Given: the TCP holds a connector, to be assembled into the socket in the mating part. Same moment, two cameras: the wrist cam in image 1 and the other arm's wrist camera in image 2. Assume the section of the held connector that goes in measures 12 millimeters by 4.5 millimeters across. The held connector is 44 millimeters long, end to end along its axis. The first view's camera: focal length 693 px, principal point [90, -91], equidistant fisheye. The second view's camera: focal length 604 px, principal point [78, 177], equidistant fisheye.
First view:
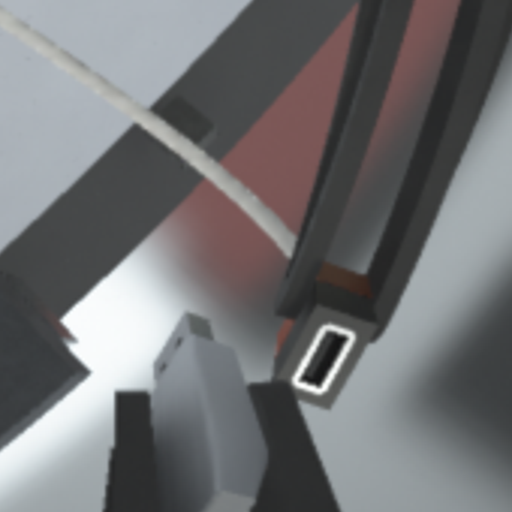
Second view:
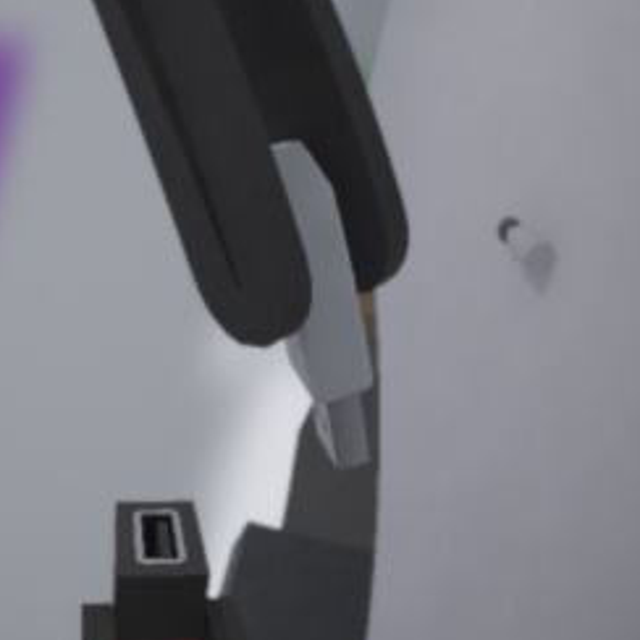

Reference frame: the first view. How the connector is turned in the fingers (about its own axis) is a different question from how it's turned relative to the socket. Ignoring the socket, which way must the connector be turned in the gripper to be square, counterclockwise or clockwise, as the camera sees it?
It must be turned counterclockwise in the gripper.

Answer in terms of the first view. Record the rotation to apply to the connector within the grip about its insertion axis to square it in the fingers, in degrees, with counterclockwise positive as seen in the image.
+25.9°

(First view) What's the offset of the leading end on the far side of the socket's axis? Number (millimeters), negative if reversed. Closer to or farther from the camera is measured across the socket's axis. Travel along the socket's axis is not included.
-6.3

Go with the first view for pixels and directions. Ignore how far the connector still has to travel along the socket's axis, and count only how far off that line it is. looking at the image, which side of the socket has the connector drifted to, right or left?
left

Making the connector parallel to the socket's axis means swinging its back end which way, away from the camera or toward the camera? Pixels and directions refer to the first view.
toward

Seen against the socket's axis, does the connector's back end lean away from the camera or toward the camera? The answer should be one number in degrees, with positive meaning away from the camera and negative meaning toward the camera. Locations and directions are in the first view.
3.3

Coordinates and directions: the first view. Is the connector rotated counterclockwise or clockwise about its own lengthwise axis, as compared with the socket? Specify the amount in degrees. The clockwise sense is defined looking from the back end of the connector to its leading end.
clockwise, 4.4 deg
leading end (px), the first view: [180, 342]
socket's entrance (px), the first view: [323, 359]
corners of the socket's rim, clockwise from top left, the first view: [326, 328], [350, 336], [320, 389], [297, 381]
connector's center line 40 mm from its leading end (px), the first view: [210, 500]
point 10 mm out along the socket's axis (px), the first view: [323, 384]
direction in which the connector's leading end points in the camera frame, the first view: [0.03, 0.08, 1.00]
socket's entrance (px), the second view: [158, 535]
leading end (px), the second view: [342, 446]
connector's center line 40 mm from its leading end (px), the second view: [282, 177]
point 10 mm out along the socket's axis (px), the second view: [162, 477]
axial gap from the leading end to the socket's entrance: 12.8 mm
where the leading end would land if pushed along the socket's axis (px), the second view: [330, 520]
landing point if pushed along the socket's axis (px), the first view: [193, 313]

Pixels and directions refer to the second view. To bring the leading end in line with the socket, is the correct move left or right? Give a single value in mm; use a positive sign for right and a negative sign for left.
-24.9

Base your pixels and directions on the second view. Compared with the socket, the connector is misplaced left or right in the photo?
Right
